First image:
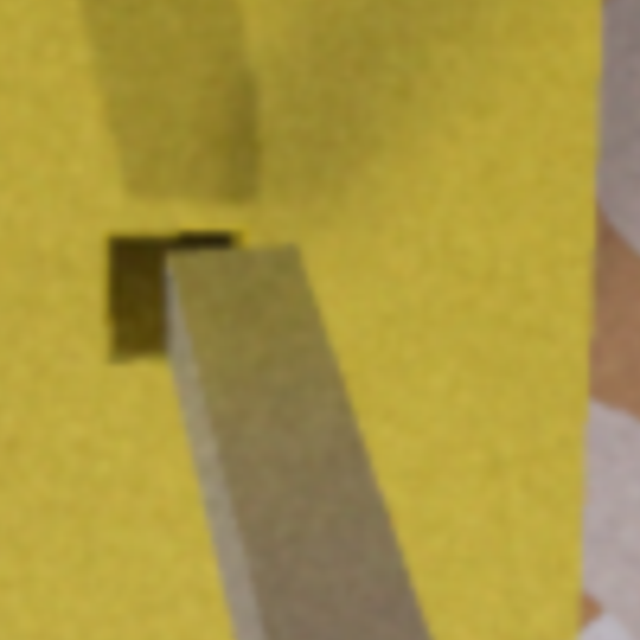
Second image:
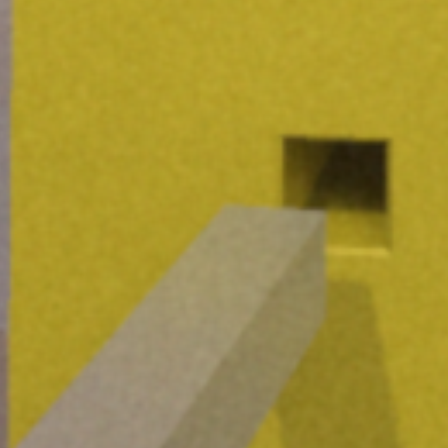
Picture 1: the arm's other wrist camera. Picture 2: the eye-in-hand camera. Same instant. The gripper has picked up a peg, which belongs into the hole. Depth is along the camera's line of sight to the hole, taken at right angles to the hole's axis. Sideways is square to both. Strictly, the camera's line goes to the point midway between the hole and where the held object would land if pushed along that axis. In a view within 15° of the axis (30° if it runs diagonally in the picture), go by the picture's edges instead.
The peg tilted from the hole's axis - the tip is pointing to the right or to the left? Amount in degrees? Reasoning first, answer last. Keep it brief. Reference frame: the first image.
Tip at x=232, y=304
30 mm back along its center line: x=293, y=514
If it were straight, that would be at x=256, y=517
The difference has a component of 37.1 px to the right
At about 15.93 px/mm, that's 37.1 / 15.93 = 2.3 mm
Its rear end leans asin(2.3 / 30) = 4° that way, so its tip points to the left
Final answer: Left, 4°
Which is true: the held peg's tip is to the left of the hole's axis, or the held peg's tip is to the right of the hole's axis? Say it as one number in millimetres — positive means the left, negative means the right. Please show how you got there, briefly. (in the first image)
Tip at x=232, y=304, hole at x=177, y=295
Gap along the axis ≈ 7.7 mm
Pushed straight in, it lands at x=227, y=257
Its miss has a component of 53.7 px to the right
Scale that way ≈ 13.64 px/mm
Offset = 53.7 / 13.64 = 3.9 mm
Final answer: -3.9
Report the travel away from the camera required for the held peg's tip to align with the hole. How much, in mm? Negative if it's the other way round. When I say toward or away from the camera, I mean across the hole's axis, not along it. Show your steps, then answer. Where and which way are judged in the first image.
The first image: tip at x=232, y=304, hole at x=177, y=295
The second image: tip at x=276, y=258, hole at x=334, y=195
Let g be the gap along the axis, d the offset away from the first image's camera, and s the offset to the right in the first image
s ≈ 3.9 mm
In the first image it looks 0.9 mm out along the axis: 0.45 g + 0.9 d - 0.02 s = 0.9
In the second image it looks 6.9 mm out along the axis: 0.38 g - 0.81 d + 0.45 s = 6.9
Solving: g = 7.7 mm, d = -2.8 mm
Final answer: +2.8
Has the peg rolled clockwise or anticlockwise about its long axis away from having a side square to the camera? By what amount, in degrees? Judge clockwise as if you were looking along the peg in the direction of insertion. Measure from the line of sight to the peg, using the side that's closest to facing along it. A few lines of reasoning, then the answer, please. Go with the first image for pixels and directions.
Across its tip, its midline runs from x=174, y=308 to x=291, y=300
Square to the camera, that would run from x=176, y=320 to x=289, y=288
So it's rolled about 13° clockwise
Final answer: Clockwise, 13°
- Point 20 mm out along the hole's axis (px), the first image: x=187, y=426
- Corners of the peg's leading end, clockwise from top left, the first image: x=172, y=255, x=290, y=247, x=291, y=352, x=175, y=361
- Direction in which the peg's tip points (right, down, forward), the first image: [-0.17, -0.41, 0.90]
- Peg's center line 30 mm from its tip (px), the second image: x=156, y=424
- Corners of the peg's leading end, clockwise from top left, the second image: x=231, y=208, x=322, y=213, x=322, y=309, x=231, y=302
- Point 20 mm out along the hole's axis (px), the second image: x=290, y=284
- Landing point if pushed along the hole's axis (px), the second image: x=293, y=225
